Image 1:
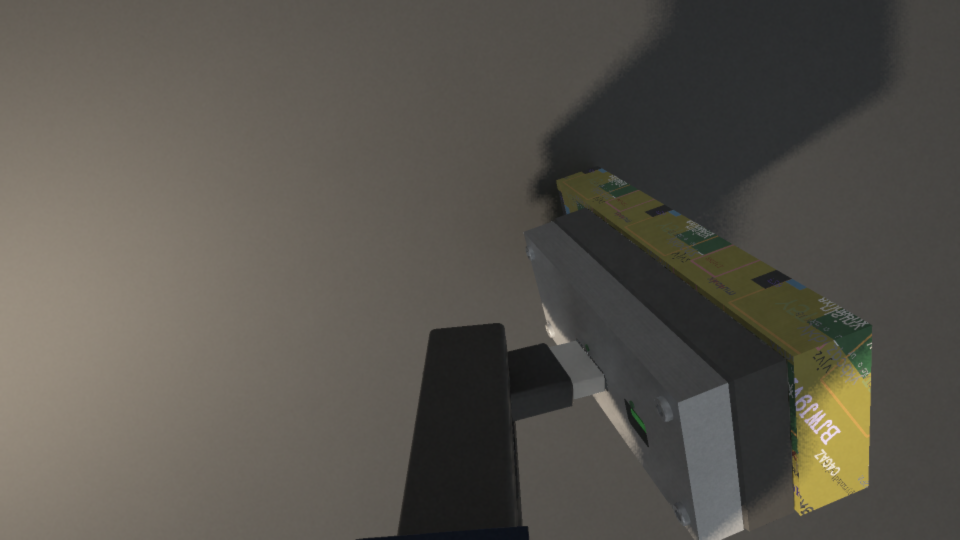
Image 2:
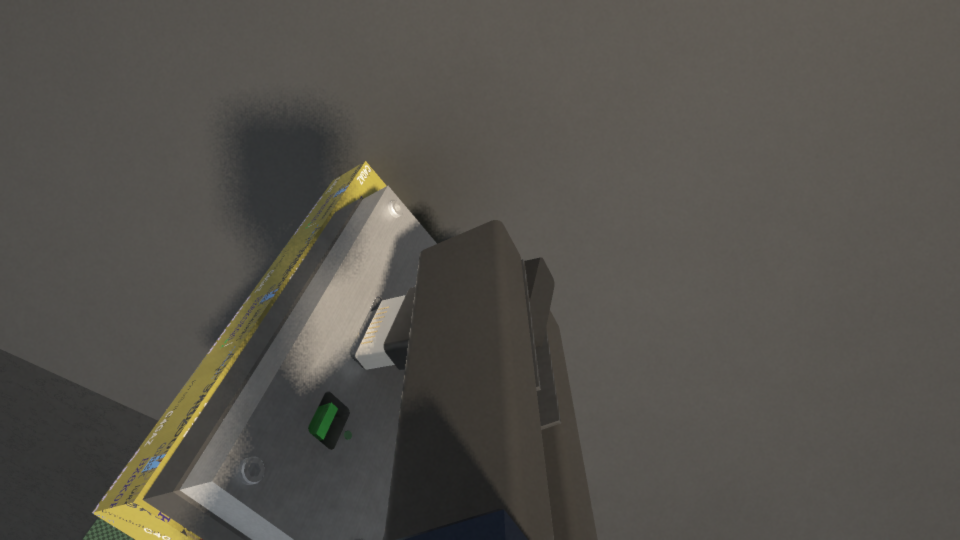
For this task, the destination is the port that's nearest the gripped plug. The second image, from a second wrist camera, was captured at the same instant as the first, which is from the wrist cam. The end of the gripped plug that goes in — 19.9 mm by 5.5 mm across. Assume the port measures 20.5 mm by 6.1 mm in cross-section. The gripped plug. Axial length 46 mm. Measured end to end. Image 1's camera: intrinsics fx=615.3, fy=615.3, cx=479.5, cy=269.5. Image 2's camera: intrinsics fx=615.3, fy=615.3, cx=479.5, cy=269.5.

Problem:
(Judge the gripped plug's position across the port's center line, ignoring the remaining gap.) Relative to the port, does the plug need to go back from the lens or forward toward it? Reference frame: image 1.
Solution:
Back from the lens, 1 mm.
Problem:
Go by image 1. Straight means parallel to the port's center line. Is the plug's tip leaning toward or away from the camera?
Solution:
It's leaning away from the camera.
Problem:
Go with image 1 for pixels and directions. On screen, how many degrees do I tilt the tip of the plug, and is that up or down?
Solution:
6°, up
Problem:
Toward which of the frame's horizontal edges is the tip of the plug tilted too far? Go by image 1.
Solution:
Toward the bottom edge
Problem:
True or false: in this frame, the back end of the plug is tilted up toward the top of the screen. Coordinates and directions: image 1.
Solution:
True
